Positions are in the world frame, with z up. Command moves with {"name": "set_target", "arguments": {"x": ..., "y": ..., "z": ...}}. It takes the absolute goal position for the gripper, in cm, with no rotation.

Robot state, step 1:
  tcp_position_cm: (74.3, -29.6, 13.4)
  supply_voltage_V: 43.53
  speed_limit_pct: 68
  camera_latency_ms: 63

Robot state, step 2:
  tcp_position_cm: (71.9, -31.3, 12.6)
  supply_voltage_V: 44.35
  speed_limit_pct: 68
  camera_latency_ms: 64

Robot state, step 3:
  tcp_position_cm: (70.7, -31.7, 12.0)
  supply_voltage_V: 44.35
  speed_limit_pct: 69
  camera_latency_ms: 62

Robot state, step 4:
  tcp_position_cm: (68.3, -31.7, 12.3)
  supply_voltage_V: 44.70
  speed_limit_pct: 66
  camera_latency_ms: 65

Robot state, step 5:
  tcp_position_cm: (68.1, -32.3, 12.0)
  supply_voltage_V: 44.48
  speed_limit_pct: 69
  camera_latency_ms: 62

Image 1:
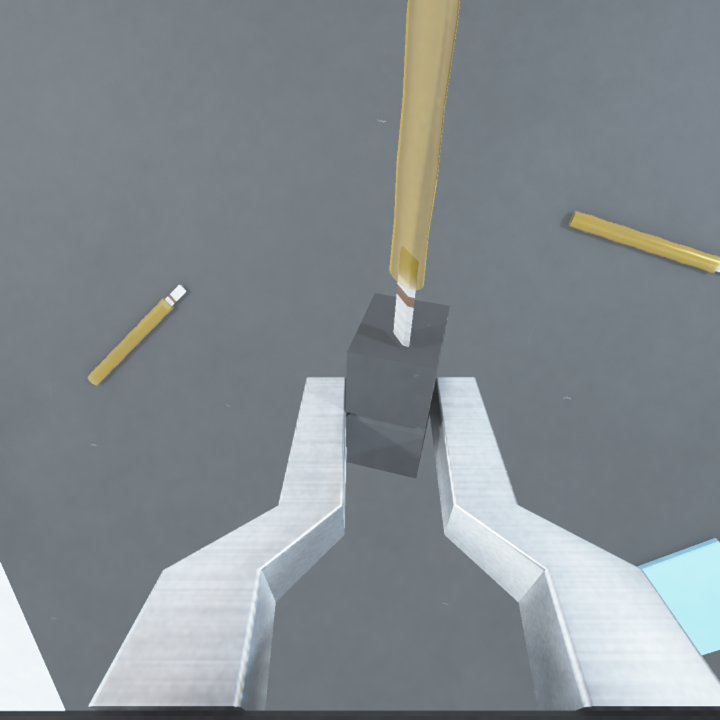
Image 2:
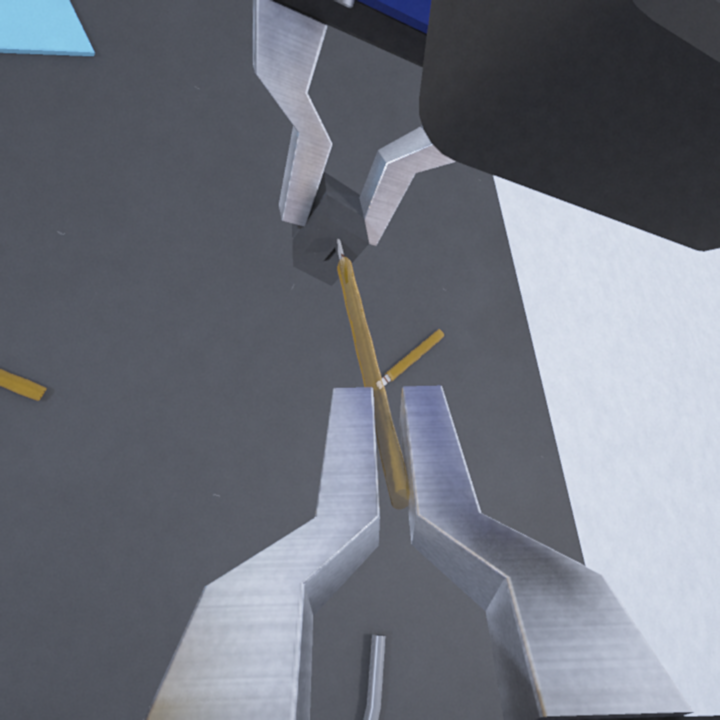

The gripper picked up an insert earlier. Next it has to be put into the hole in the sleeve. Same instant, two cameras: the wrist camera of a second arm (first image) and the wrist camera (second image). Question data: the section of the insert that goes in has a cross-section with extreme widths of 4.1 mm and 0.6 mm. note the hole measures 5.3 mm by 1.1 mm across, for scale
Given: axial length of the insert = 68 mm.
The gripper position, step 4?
(68.3, -31.7, 12.3)
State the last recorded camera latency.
62 ms
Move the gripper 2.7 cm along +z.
{"name": "set_target", "arguments": {"x": 68.1, "y": -32.3, "z": 14.7}}
